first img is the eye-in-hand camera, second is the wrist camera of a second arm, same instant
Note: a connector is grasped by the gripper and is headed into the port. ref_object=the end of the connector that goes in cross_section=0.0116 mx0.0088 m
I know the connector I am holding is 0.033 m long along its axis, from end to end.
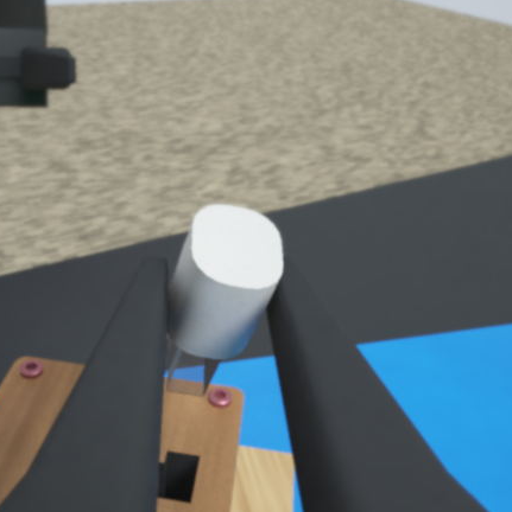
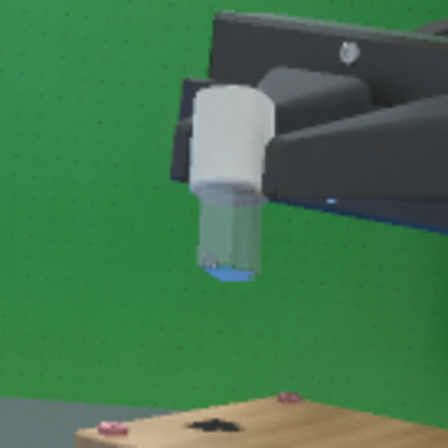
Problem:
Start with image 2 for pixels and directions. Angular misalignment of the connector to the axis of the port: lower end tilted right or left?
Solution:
Right
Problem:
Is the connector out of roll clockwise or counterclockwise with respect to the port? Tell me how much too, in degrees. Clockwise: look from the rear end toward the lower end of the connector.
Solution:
10° counterclockwise
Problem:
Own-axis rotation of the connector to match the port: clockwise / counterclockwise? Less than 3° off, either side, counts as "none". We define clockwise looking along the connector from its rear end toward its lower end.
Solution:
Clockwise
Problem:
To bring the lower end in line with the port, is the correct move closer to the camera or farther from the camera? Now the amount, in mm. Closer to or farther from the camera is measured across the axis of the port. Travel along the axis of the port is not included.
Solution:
0 mm
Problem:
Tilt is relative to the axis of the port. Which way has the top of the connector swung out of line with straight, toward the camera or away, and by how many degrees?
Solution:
Away from the camera, 20°
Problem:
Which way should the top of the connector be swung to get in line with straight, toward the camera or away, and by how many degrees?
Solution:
Toward the camera, 20°
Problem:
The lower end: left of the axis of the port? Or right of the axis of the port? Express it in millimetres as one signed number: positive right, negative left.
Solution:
0
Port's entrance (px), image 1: (178, 475)
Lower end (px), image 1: (185, 366)
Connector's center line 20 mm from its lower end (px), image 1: (214, 299)
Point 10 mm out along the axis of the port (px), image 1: (180, 440)
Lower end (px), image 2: (226, 273)
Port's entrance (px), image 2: (212, 425)
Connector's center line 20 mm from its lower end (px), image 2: (231, 169)
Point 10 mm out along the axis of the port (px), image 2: (217, 373)
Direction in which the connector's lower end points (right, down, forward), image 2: [-0.05, 0.99, -0.15]
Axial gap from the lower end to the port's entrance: 29 mm
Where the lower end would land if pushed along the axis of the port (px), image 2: (212, 425)
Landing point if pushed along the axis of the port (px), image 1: (179, 476)
